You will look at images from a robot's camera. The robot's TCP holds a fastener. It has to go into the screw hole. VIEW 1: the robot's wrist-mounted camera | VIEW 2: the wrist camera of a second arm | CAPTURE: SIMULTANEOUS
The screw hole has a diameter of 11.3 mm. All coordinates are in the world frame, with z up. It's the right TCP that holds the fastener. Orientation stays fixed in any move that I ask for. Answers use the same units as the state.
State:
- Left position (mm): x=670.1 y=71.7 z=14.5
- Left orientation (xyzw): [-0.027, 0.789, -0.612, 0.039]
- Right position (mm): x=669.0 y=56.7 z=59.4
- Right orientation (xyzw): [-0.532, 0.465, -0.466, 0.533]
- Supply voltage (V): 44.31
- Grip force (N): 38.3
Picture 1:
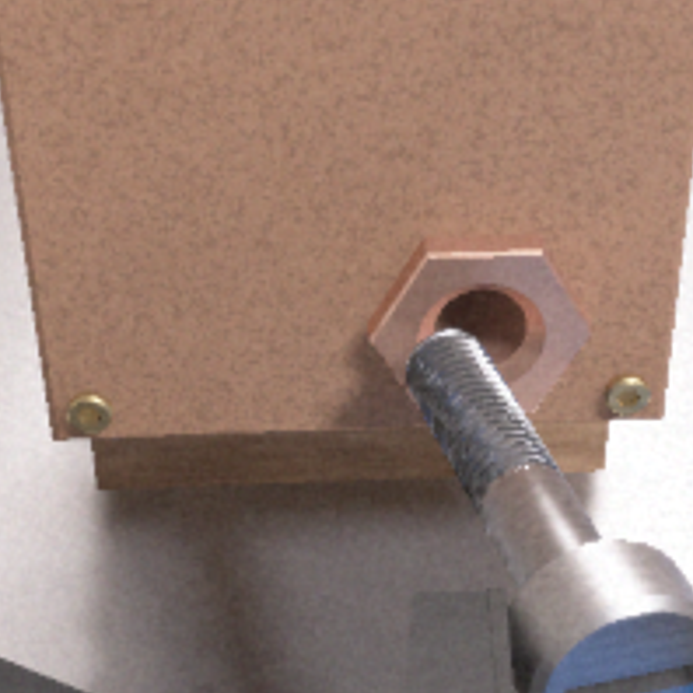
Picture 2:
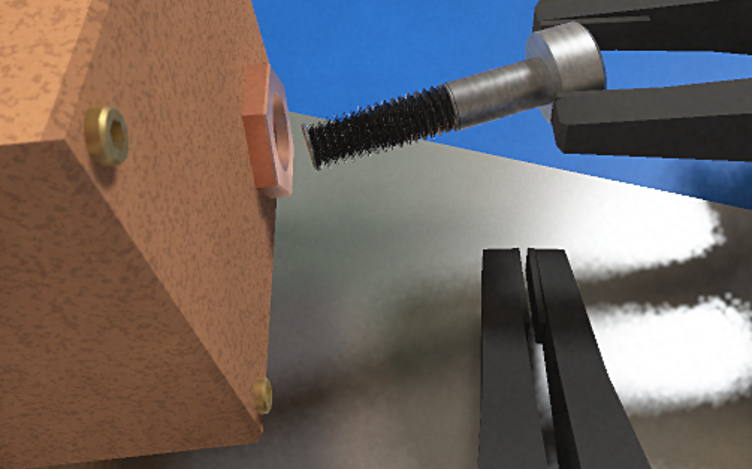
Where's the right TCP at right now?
x=669.0 y=56.7 z=59.4
